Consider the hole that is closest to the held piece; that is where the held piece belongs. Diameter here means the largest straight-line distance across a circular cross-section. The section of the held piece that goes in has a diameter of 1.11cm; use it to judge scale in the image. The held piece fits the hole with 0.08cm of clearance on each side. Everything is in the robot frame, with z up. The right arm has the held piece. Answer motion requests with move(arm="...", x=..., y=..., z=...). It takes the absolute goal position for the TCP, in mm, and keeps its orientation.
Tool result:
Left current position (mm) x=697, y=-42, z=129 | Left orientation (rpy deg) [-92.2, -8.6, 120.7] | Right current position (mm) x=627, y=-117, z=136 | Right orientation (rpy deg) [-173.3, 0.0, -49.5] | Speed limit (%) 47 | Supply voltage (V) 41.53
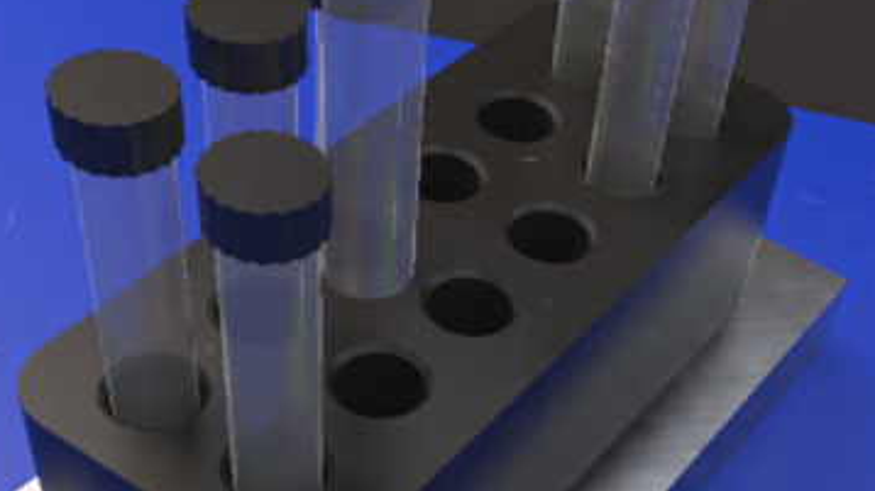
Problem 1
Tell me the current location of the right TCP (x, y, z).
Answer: x=627, y=-117, z=136

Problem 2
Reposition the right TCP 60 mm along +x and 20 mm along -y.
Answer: move(arm="right", x=687, y=-137, z=136)

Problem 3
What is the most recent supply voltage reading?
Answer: 41.53 V
